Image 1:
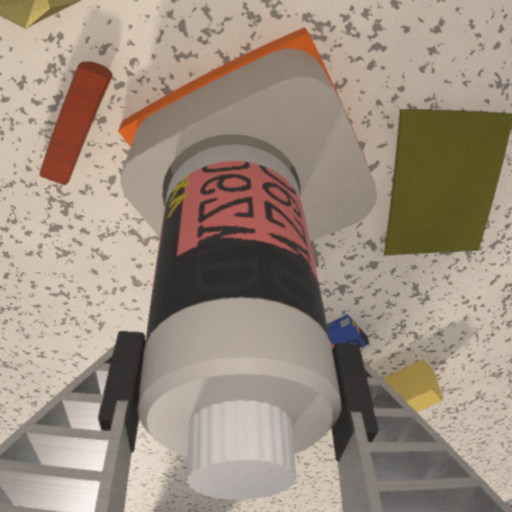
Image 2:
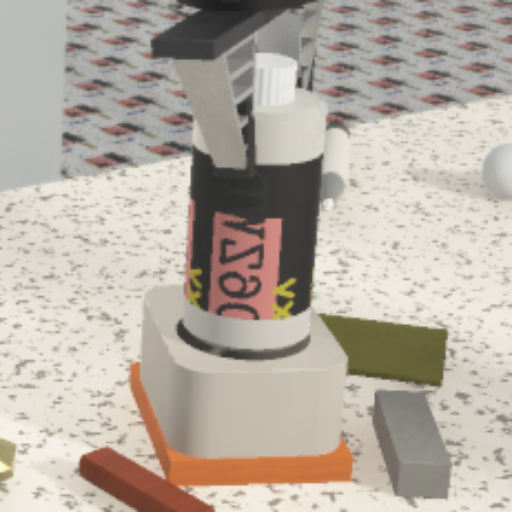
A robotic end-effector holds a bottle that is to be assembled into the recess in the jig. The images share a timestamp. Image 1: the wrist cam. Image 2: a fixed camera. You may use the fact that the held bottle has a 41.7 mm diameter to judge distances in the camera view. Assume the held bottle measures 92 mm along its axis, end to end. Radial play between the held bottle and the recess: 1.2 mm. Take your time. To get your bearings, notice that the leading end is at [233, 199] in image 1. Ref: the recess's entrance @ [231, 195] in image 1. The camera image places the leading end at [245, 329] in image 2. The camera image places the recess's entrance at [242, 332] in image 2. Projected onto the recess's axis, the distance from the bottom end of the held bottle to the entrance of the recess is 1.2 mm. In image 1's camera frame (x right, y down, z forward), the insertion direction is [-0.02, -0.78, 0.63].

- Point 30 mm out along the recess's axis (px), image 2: [249, 247]
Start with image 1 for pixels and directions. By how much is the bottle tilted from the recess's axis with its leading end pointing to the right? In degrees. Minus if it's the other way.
0
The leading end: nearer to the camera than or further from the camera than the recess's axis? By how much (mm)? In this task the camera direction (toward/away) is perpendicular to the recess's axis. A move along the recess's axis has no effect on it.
0.6 mm further
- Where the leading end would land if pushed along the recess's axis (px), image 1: [233, 197]
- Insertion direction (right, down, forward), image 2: [-0.03, 0.96, 0.28]
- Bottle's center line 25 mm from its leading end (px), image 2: [250, 258]
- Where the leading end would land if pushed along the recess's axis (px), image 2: [245, 332]
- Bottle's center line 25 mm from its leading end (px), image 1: [234, 249]
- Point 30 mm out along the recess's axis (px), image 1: [232, 257]
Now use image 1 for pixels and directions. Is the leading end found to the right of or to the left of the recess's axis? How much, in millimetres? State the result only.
0.5 mm right
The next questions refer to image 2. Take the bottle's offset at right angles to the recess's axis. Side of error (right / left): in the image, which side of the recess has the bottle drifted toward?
Right
